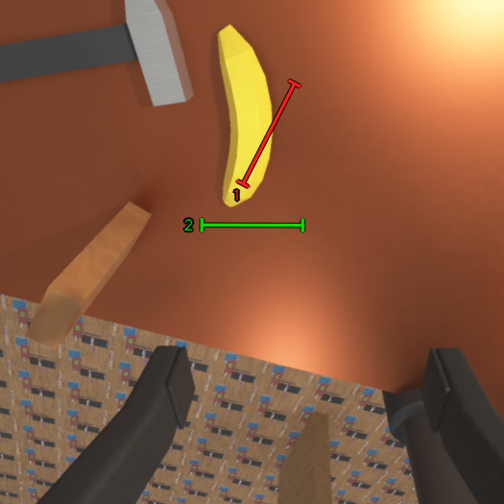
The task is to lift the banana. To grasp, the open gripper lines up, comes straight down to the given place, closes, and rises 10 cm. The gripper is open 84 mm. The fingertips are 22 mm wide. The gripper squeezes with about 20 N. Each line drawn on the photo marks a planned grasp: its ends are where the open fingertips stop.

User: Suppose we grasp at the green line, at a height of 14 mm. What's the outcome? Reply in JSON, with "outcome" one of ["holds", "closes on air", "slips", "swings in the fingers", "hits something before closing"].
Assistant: {"outcome": "closes on air"}
